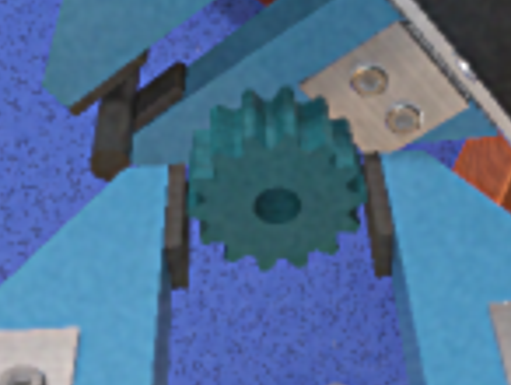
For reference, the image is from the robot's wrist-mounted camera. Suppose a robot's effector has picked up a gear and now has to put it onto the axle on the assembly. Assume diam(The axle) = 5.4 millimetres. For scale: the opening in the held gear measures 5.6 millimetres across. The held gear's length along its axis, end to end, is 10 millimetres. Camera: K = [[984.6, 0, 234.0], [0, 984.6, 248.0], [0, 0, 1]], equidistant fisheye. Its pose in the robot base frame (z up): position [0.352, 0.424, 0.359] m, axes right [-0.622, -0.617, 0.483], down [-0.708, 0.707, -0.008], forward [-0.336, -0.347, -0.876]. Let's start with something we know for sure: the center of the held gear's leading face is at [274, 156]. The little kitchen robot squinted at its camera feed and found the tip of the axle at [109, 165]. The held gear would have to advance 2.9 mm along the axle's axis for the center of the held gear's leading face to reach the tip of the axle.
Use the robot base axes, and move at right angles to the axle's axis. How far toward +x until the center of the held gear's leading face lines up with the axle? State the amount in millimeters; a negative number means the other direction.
10.5
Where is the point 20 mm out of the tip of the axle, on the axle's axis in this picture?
[96, 271]
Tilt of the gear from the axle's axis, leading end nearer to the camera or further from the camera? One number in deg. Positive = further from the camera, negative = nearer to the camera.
-1
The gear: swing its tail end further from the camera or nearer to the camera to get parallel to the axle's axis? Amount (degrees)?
Nearer, 1 degree
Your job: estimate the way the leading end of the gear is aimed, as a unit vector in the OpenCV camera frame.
[-0.01, -0.68, 0.74]
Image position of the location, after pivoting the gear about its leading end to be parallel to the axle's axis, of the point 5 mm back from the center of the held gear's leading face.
[276, 181]
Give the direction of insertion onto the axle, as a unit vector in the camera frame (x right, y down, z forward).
[-0.02, -0.67, 0.75]
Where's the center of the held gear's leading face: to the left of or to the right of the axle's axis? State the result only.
Right
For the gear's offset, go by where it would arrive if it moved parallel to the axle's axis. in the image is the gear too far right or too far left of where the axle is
too far right
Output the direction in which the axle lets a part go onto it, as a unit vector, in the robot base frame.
[0.23, -0.72, -0.66]
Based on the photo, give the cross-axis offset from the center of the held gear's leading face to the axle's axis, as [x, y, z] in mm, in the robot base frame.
[10.5, 14.1, -11.7]
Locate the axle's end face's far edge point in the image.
[110, 181]
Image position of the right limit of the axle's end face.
[130, 165]
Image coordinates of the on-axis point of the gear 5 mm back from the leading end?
[275, 181]
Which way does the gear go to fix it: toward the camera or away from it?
Away from the camera, 4.2 mm.
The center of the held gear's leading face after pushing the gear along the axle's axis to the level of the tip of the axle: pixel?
[272, 142]
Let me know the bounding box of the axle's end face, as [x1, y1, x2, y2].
[89, 148, 130, 181]
